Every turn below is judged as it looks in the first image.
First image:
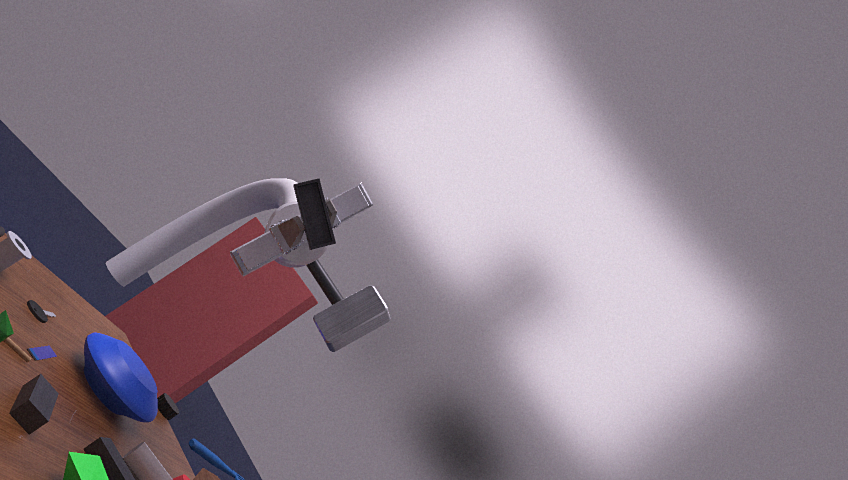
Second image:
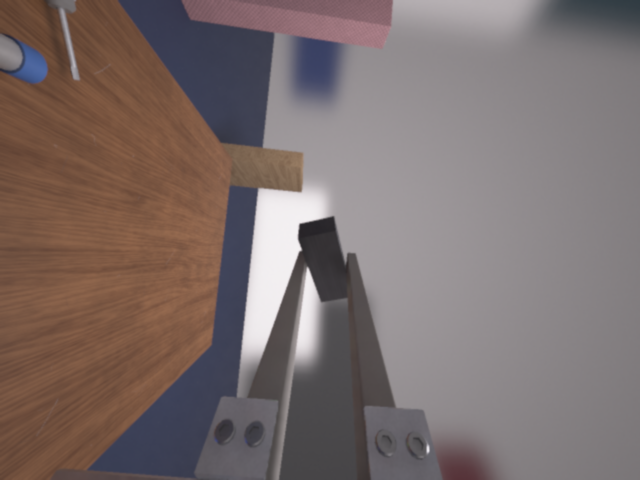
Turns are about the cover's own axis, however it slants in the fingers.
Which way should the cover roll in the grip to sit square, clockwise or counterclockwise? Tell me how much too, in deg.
Counterclockwise, 14.3°
